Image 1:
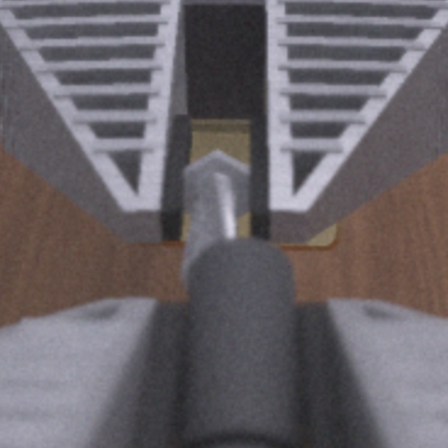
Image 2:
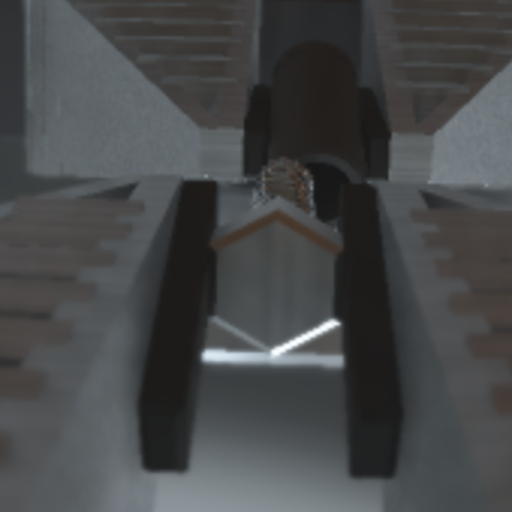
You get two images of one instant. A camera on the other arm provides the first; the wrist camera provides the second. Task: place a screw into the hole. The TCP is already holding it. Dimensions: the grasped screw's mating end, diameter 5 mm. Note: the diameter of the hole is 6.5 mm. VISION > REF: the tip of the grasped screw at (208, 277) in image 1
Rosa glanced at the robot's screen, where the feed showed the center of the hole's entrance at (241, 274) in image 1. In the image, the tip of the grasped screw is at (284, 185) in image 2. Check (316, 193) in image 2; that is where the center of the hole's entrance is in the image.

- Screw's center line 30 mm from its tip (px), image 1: (217, 185)
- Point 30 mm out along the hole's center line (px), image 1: (244, 93)
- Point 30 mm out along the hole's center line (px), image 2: (320, 442)
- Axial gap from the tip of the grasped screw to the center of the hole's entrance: 1.0 mm
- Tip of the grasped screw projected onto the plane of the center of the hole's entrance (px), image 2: (284, 179)
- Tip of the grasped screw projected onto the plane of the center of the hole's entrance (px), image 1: (208, 285)

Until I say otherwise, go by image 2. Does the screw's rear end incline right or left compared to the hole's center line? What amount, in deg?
0°

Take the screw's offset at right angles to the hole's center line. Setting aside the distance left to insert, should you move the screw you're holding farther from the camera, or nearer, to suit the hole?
Farther

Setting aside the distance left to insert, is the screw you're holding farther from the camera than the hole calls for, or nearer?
Nearer

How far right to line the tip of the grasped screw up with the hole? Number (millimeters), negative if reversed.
2.8

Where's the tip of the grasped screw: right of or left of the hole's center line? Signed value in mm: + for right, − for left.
-2.8

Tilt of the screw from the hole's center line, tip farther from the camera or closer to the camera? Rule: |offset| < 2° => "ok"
Farther

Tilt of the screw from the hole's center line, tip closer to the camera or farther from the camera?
Farther
